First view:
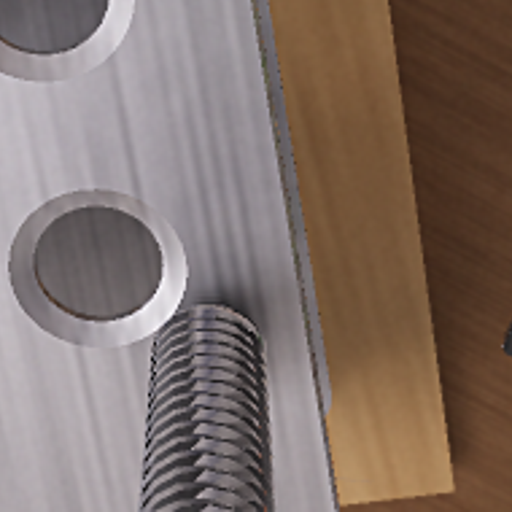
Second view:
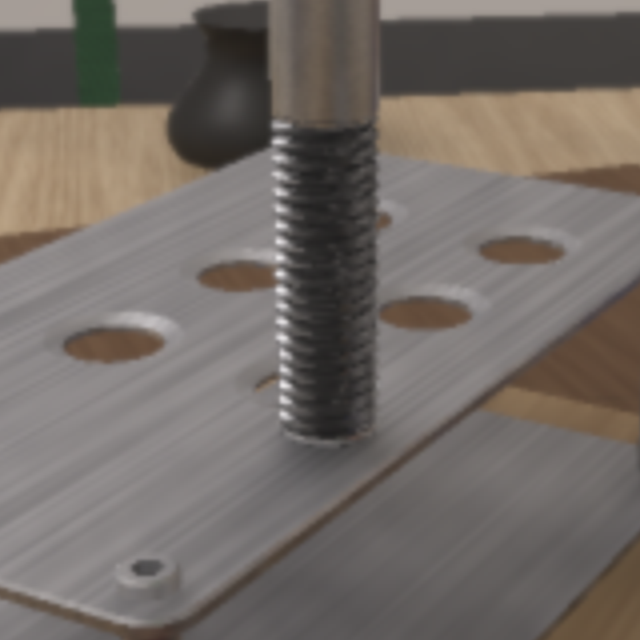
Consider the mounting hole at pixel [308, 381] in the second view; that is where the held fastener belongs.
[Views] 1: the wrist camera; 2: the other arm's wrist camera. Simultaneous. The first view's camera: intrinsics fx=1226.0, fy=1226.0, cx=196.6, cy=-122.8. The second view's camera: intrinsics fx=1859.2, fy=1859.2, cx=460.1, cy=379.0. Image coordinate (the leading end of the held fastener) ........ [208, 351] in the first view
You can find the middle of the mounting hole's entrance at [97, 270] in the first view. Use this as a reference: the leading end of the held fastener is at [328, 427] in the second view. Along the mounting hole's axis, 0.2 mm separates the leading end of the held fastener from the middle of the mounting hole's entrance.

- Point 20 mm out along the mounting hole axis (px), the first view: [67, 434]

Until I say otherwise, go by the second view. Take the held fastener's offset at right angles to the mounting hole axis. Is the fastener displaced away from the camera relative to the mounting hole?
No

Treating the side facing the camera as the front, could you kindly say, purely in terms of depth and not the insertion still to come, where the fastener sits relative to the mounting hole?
In front of it

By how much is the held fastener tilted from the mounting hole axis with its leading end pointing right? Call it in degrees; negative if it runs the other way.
0

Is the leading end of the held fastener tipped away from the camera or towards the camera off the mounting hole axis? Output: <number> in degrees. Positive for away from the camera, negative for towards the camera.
0
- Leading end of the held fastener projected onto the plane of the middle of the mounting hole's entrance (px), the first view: [209, 350]
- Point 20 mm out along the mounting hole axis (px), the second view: [303, 194]
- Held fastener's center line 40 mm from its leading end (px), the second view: [324, 16]
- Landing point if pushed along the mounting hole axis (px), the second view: [328, 429]
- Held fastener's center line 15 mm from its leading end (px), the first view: [206, 478]

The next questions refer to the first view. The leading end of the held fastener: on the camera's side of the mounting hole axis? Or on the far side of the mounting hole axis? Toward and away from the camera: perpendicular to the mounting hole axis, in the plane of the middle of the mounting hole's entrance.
Far side

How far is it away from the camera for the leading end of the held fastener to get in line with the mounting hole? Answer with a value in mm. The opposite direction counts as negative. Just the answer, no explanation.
-7
